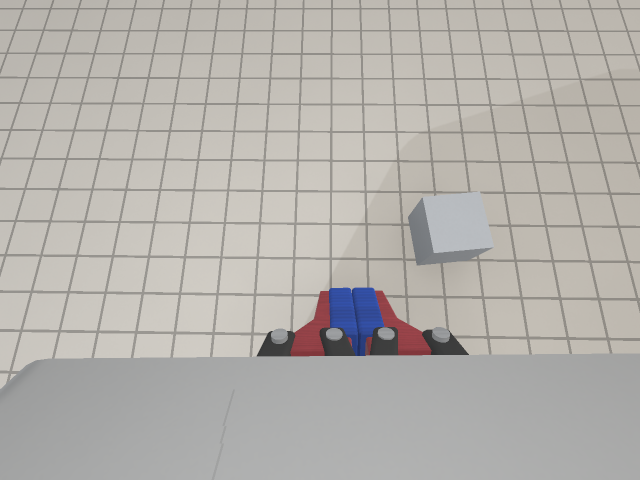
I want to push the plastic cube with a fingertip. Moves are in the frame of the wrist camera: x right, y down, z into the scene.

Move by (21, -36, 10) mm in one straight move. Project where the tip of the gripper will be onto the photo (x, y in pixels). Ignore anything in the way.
(401, 209)

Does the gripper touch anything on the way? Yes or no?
Yes

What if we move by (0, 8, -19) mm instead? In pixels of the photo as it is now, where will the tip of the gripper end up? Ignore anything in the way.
(357, 345)

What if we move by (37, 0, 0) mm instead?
(453, 305)

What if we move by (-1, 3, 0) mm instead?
(348, 314)
